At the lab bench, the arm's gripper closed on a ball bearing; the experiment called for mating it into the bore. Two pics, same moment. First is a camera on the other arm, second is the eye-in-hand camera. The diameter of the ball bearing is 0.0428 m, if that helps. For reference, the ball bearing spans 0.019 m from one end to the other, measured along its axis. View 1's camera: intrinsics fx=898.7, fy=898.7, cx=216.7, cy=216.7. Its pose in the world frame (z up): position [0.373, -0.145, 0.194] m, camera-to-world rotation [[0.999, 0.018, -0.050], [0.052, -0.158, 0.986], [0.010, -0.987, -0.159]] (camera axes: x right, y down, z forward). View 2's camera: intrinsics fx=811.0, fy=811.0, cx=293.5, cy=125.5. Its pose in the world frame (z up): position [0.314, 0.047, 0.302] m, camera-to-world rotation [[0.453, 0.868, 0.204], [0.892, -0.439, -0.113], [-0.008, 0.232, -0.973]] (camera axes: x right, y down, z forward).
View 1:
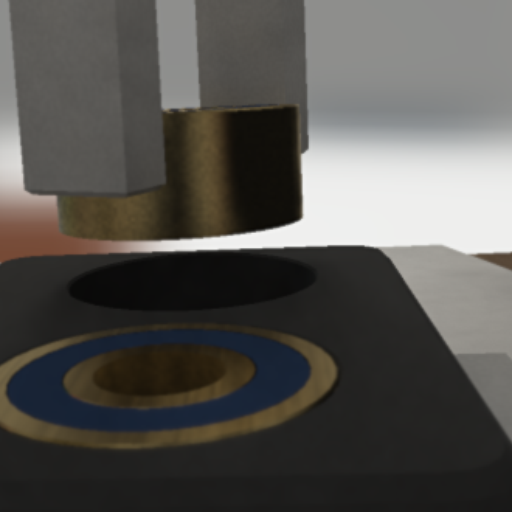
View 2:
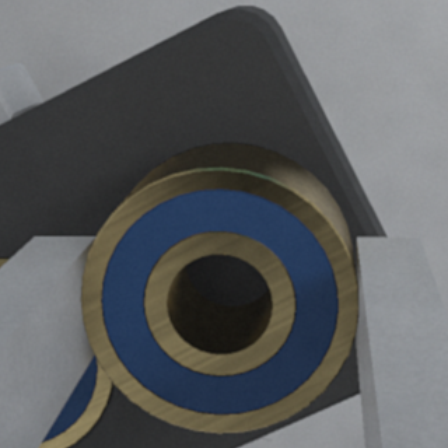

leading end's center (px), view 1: [181, 220]
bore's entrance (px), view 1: [192, 277]
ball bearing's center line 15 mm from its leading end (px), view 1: [177, 135]
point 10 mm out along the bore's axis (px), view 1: [189, 221]
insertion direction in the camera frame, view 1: [0.05, 0.99, 0.16]
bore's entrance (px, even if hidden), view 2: [231, 256]
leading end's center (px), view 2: [231, 262]
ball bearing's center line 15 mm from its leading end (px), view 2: [222, 294]
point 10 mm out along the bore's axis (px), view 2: [224, 275]
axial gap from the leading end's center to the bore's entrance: 9.8 mm
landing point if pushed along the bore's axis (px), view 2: [237, 244]
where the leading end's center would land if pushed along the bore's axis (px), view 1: [184, 275]
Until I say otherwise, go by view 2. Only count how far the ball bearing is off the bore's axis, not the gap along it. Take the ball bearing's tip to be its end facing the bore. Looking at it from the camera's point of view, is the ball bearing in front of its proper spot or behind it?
front
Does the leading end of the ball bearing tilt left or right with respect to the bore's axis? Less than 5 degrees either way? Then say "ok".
ok
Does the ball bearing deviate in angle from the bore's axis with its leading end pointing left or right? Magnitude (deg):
left, 1 degree
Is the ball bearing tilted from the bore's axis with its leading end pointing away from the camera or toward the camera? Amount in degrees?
away, 1 degree
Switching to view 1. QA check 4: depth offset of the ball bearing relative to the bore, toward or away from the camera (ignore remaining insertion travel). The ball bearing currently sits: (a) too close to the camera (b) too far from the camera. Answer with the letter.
b
